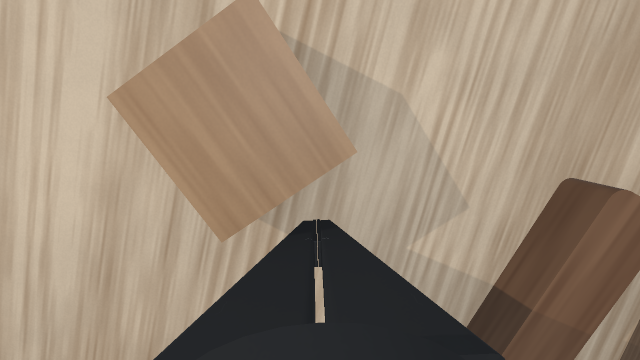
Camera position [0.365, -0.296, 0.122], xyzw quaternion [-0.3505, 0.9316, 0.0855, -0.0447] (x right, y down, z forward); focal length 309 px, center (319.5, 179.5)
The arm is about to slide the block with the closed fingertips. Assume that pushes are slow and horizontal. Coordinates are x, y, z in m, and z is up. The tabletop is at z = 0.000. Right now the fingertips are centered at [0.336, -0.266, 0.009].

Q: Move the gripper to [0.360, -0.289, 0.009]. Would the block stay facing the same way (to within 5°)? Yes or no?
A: No

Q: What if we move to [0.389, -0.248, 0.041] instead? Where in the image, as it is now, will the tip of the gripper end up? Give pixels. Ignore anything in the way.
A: [125, 194]

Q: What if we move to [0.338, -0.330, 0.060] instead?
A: [527, 77]

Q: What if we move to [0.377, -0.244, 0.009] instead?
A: [197, 203]

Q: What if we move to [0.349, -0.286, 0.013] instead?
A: [326, 171]
